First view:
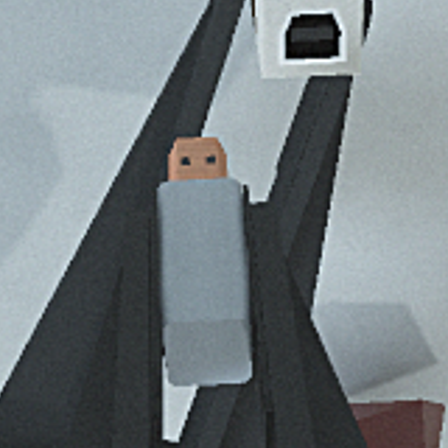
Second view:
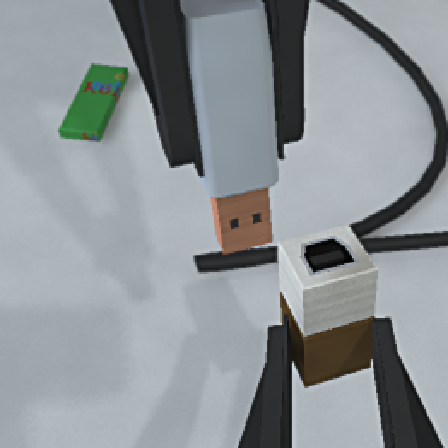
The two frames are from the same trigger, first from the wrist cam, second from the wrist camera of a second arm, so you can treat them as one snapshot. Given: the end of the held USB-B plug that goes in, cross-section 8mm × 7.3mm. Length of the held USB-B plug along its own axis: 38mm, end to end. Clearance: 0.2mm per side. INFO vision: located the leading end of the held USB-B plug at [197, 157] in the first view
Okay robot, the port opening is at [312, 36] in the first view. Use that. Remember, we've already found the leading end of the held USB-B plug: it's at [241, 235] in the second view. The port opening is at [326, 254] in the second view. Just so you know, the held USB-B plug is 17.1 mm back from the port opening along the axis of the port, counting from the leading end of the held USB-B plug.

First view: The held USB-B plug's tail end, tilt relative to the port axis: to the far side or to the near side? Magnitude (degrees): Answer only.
1 deg to the near side

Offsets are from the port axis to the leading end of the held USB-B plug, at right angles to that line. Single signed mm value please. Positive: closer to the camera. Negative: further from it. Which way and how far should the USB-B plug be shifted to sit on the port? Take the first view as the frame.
7

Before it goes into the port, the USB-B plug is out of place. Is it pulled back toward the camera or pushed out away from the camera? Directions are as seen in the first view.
Pushed out

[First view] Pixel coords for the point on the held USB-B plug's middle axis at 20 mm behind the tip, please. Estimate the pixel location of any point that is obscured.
[202, 249]

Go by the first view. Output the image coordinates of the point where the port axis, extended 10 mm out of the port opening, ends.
[320, 72]

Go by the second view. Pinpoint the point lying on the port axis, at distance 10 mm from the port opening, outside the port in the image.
[326, 213]

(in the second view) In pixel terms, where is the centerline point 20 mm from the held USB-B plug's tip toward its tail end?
[230, 126]

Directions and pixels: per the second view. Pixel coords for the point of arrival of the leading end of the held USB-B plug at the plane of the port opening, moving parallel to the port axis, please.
[249, 309]

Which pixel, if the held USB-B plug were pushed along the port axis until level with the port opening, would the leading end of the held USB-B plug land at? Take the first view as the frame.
[193, 92]

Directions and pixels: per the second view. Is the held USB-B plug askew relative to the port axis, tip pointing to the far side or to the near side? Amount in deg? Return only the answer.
0 deg
